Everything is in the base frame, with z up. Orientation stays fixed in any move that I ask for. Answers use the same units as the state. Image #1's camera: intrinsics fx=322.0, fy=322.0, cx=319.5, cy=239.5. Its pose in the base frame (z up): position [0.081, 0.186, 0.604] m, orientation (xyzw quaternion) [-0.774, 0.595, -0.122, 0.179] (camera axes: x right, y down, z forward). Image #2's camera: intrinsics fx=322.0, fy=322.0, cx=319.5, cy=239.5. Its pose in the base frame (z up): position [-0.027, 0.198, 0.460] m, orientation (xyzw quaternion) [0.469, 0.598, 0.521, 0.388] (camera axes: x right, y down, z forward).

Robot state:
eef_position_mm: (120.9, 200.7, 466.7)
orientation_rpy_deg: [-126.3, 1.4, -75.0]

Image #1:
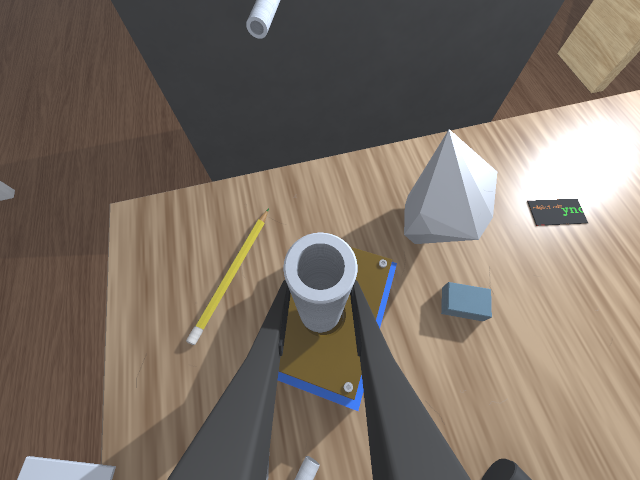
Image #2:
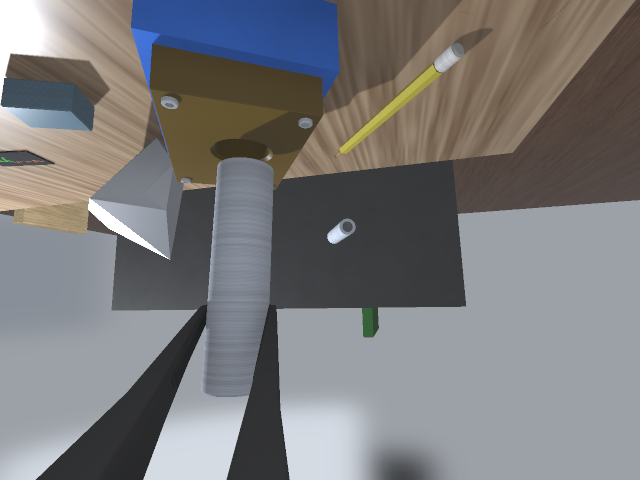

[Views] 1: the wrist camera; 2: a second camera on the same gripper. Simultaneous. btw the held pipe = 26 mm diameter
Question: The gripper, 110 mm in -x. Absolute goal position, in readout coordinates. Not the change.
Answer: (10.9, 200.7, 466.7)
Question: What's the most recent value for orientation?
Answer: [-126.3, 1.4, -75.0]
